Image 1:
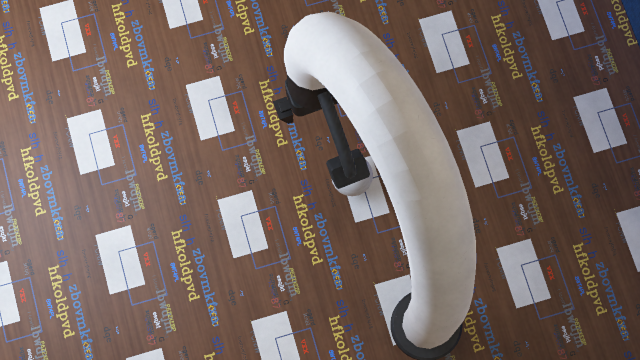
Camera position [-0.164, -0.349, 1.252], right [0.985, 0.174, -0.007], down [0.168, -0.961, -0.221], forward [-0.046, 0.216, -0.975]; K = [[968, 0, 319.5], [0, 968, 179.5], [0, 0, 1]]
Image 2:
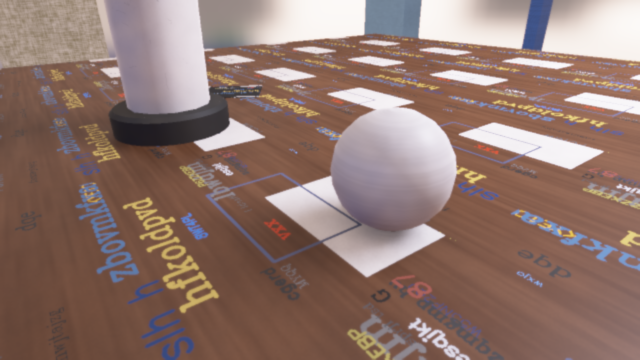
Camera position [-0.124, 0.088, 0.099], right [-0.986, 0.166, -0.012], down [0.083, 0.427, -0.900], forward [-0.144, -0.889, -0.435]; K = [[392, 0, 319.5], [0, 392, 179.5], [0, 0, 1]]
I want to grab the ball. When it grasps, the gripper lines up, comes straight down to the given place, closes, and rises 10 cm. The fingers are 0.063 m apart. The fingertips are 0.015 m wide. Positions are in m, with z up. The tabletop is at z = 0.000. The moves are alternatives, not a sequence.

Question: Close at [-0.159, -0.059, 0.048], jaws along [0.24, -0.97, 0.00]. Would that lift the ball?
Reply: No.

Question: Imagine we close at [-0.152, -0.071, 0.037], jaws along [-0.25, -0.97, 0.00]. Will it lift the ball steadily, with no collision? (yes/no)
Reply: no
